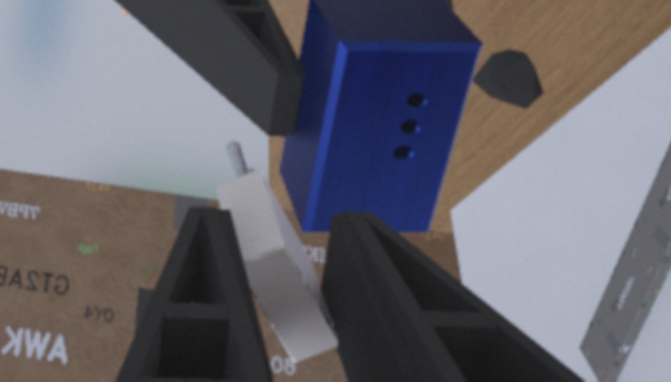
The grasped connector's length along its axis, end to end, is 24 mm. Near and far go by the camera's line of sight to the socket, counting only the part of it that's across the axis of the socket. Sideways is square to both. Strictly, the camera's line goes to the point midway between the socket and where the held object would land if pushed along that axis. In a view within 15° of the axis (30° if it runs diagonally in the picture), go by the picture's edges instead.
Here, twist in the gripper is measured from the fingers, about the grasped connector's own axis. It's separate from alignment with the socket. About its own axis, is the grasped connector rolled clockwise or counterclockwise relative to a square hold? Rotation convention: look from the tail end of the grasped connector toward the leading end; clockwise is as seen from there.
counterclockwise

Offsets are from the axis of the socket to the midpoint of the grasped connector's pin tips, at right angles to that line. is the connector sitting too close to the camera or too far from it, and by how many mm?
too close to the camera, 14 mm

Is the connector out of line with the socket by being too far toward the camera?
Yes

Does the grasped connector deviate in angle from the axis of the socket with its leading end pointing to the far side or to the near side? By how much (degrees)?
5 degrees to the far side

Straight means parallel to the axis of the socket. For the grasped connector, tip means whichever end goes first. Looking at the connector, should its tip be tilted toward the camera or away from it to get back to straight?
toward

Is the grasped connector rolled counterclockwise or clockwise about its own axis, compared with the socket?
counterclockwise

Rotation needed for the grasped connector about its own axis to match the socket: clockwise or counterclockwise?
clockwise

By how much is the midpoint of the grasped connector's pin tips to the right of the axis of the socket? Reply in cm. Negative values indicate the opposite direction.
-2.5

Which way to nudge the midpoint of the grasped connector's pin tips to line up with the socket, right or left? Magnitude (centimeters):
2.5 cm right

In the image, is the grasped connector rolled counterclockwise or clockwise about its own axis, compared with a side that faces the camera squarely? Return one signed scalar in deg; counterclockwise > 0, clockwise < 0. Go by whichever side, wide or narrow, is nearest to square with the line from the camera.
+11
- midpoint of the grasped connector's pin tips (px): (248, 173)
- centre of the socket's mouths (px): (409, 127)
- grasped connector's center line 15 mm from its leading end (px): (271, 249)
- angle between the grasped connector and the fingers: 0 degrees
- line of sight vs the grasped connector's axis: 38 degrees
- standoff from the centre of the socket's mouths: 1.1 cm
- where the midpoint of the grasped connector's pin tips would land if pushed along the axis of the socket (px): (232, 123)
